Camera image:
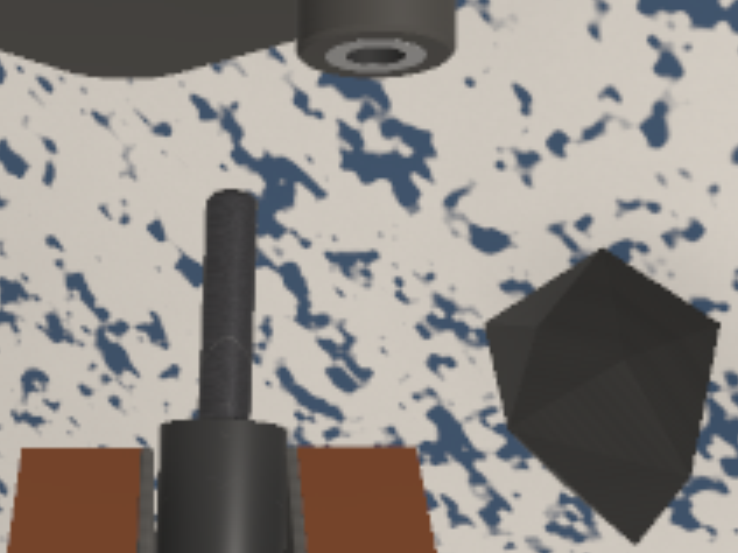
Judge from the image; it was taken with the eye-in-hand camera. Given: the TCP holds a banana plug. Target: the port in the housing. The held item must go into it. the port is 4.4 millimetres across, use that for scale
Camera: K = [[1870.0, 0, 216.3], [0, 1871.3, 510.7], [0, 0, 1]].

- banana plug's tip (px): [232, 194]
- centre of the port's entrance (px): [375, 55]
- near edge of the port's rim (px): [376, 46]
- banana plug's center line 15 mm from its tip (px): [225, 388]
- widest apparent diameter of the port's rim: 60 px
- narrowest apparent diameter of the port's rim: 19 px
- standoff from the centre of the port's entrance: 8.8 mm
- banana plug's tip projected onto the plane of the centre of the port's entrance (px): [232, 80]
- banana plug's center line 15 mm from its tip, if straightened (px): [231, 389]

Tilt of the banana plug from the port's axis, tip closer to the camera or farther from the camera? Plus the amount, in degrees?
2° farther

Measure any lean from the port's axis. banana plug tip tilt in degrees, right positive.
2

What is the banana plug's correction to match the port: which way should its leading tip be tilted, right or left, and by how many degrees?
Left, 2 degrees

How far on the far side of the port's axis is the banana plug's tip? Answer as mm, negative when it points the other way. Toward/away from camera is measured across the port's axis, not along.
+5.7

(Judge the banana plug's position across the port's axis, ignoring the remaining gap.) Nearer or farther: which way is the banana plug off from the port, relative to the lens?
Farther
